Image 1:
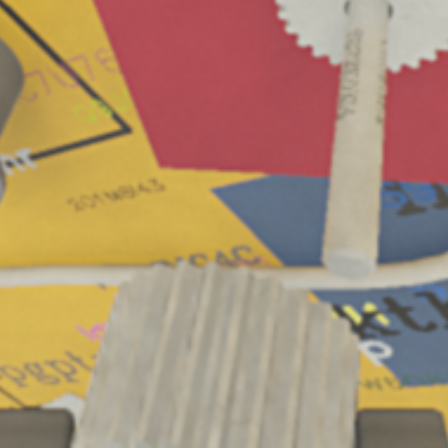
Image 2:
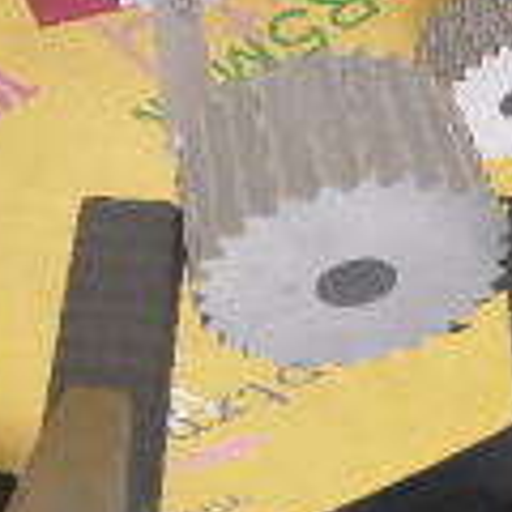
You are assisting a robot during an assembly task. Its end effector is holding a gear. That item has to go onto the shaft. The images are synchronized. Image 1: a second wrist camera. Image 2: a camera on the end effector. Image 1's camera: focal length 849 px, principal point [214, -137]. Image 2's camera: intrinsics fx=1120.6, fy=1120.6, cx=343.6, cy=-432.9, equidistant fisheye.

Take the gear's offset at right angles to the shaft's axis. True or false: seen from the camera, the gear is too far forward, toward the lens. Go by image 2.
True
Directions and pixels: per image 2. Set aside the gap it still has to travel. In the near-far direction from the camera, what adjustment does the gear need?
Move it farther from the camera.
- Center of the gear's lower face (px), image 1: [234, 329]
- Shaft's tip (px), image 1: [348, 268]
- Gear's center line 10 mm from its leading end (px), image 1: [216, 431]
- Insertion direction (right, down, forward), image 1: [0.20, -0.59, 0.78]
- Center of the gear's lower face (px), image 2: [320, 152]
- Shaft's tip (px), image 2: [194, 149]
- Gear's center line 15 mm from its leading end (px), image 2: [353, 271]
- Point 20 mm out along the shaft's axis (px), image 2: [217, 304]
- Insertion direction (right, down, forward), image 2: [-0.20, -0.28, 0.94]
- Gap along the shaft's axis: 6.8 mm
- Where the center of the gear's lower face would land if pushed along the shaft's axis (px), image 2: [307, 104]
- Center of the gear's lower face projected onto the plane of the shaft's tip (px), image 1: [245, 270]
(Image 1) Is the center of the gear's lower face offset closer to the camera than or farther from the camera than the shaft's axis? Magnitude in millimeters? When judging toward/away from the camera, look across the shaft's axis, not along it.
Farther, 4.8 mm
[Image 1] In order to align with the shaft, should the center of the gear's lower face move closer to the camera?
Yes
